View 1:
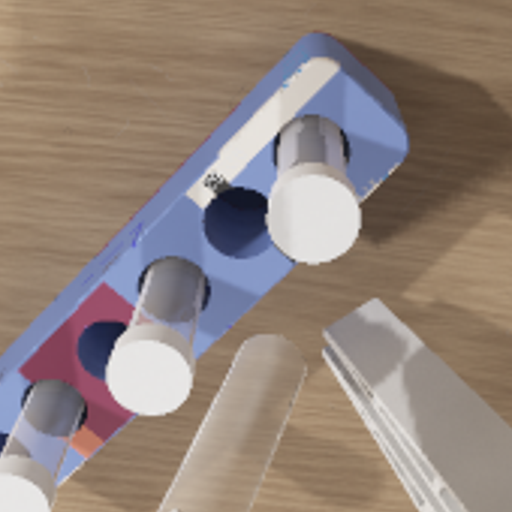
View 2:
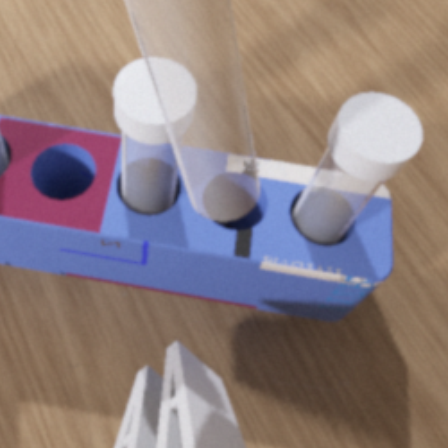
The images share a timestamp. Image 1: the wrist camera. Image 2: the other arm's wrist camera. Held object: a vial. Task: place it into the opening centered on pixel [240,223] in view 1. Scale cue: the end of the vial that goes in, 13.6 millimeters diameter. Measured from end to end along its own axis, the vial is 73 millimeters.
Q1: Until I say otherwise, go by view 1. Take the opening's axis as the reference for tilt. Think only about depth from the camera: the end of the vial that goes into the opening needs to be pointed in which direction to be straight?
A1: Away from the camera
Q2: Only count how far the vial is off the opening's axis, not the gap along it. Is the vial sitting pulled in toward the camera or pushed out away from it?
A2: Pushed out away from the camera, 14.4 mm.
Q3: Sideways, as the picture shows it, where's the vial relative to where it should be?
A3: Too far right
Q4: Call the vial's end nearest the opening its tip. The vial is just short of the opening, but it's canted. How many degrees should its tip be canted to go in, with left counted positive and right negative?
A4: +12°
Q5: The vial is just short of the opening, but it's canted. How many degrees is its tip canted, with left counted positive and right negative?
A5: -12°
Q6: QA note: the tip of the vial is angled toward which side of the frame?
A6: Right
